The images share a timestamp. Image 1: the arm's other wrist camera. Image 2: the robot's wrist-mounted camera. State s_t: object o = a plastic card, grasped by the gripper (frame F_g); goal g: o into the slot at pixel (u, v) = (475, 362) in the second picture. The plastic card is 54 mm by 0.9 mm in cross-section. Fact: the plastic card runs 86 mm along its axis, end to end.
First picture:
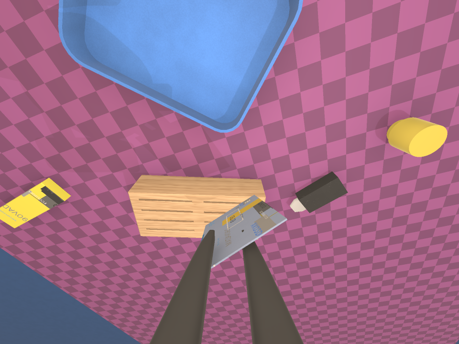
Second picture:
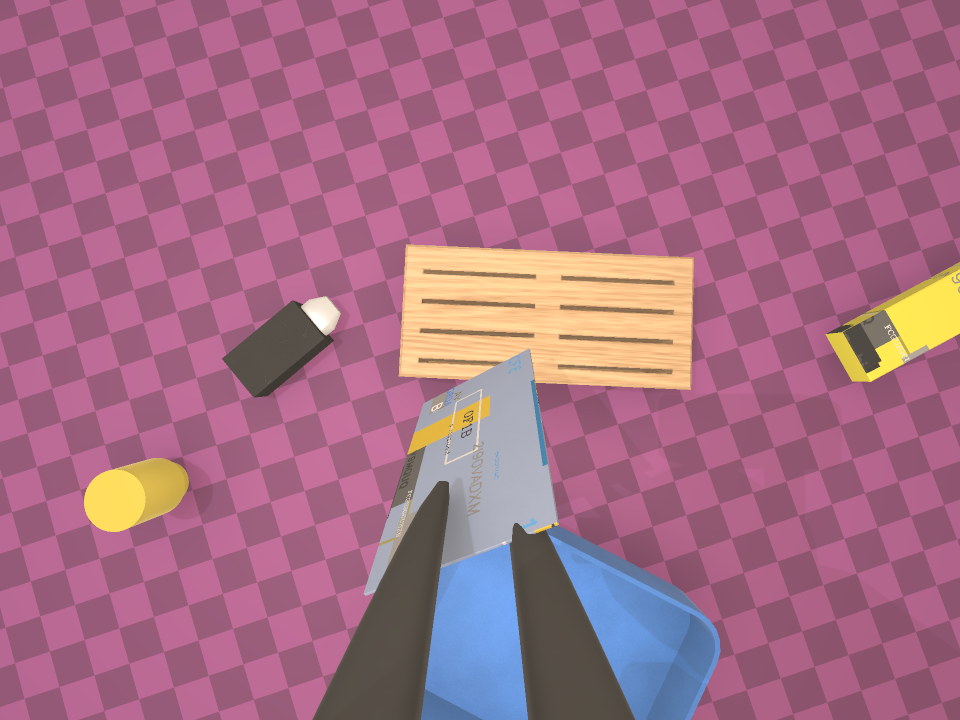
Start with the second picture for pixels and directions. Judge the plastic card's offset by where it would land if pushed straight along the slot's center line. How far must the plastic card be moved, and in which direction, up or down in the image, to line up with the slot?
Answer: 7.1 mm up
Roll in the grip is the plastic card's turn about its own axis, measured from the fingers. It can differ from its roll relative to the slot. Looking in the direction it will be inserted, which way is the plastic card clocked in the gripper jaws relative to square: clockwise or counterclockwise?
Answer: Counterclockwise
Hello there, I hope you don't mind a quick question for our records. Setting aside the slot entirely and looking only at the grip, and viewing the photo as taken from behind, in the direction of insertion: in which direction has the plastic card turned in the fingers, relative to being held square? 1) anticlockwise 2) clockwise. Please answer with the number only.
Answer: 1
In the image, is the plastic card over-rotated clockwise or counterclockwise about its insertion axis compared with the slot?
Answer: counterclockwise
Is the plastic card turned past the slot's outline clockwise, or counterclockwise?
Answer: counterclockwise
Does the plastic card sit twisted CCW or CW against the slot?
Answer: It sits twisted 34° CCW.
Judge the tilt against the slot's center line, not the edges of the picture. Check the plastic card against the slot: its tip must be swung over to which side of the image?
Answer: Left
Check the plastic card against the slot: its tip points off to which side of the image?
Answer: Right
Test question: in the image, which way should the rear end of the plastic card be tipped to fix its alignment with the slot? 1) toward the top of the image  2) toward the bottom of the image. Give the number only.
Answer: 1
